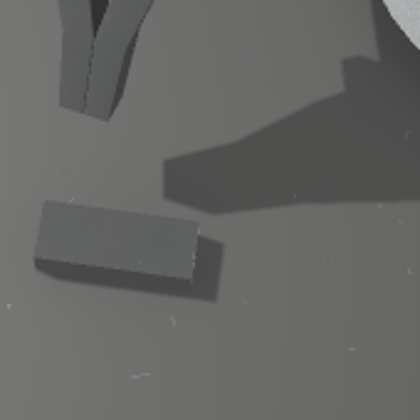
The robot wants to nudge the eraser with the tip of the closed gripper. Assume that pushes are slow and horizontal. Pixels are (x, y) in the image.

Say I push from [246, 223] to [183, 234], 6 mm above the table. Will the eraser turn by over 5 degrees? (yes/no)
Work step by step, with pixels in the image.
In the image, it goes mostly left.
The center of mass is at [117, 245].
The push's line passes through the center of mass.
Pushing left, through the center of mass, slides it with almost no turn.
Answer: no
